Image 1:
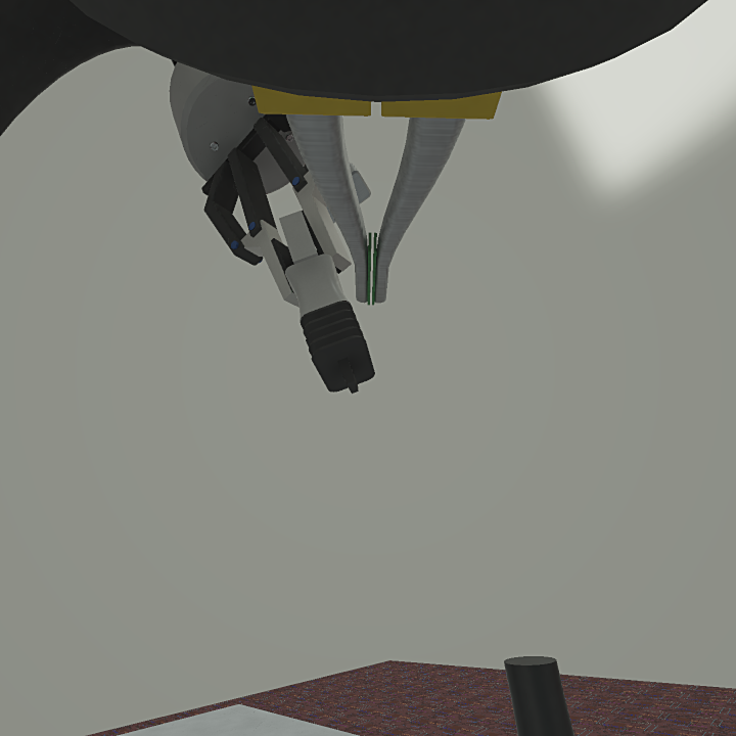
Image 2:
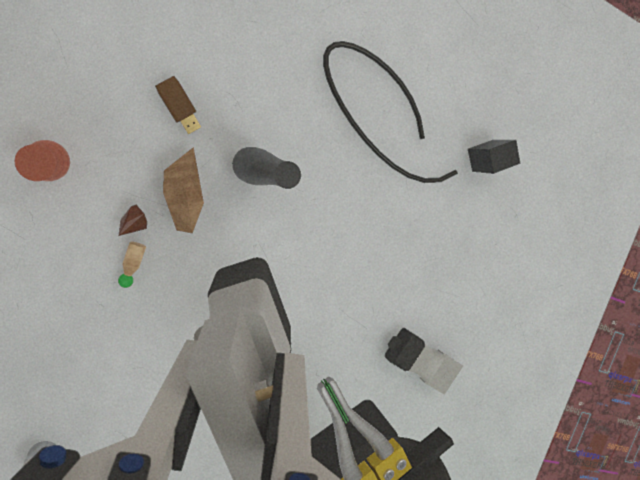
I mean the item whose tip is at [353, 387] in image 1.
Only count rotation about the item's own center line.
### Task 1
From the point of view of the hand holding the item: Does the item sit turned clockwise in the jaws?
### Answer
no

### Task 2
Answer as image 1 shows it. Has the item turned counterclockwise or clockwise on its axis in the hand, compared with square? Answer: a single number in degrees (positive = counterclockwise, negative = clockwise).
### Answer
-27
